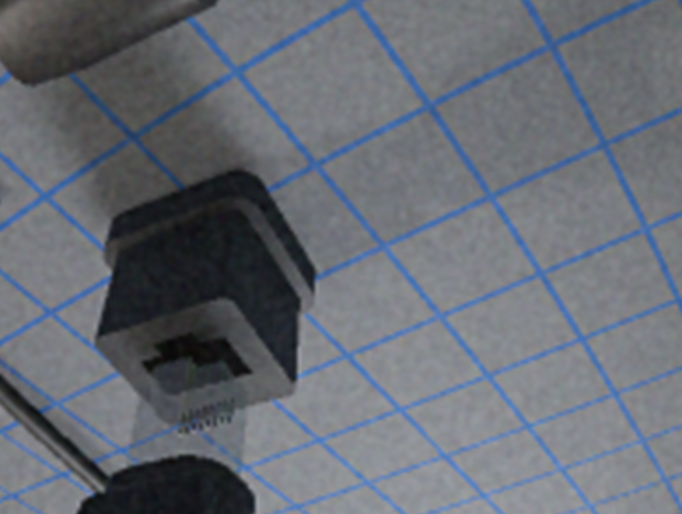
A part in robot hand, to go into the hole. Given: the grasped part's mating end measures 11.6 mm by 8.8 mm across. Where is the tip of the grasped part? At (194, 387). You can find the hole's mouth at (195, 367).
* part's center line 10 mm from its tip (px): (185, 454)

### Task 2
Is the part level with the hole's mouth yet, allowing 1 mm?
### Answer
no
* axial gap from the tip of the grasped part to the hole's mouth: 3 mm
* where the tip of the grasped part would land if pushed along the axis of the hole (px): (197, 369)
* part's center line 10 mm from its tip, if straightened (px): (185, 454)

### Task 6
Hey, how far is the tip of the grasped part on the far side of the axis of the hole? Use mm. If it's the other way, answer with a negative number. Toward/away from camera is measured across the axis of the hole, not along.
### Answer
0

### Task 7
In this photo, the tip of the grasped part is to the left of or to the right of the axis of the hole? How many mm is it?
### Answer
0 mm

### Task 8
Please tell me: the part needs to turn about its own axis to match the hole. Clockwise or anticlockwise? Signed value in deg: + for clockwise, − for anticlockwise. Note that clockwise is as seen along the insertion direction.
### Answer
0

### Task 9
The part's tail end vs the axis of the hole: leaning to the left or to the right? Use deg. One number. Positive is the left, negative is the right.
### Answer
0
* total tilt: 0°
